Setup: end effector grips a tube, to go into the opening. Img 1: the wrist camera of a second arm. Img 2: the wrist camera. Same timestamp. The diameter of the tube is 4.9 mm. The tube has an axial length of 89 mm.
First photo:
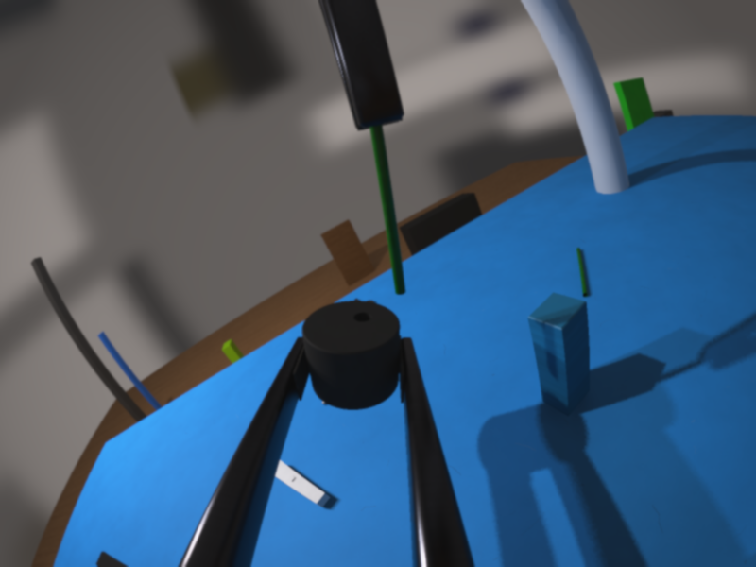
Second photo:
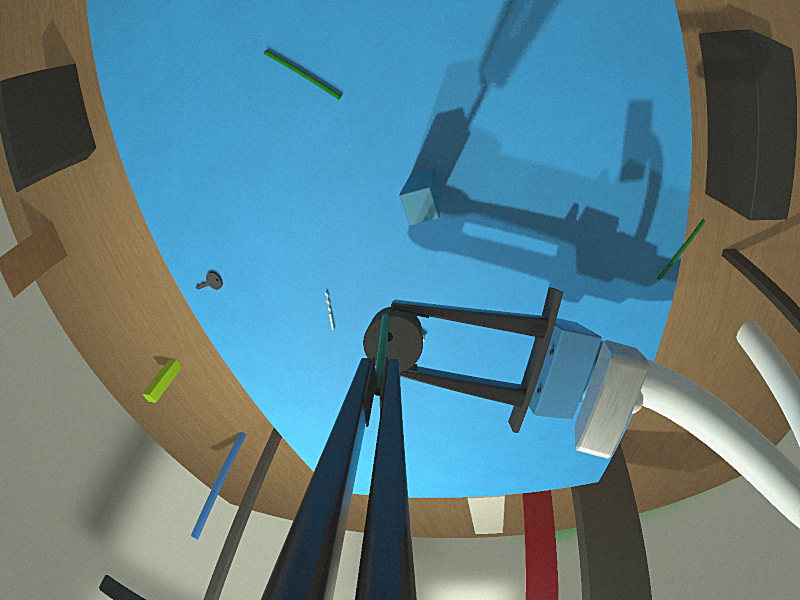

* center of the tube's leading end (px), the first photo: (400, 292)
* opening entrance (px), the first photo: (362, 317)
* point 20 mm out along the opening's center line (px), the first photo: (360, 277)
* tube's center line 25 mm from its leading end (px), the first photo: (393, 241)
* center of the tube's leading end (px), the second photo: (385, 316)
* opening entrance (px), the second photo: (387, 336)
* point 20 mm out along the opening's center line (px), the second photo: (384, 345)
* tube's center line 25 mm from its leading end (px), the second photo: (384, 331)
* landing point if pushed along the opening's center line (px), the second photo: (387, 313)
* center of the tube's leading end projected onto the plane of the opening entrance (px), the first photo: (400, 313)

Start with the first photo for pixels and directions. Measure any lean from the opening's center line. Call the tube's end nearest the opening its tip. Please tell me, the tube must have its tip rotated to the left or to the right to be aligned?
To the left.

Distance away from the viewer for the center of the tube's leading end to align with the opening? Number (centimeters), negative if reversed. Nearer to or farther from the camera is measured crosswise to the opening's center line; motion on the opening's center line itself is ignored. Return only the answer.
-0.3

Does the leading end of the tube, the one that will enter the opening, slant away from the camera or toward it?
away

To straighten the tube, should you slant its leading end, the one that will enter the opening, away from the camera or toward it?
toward
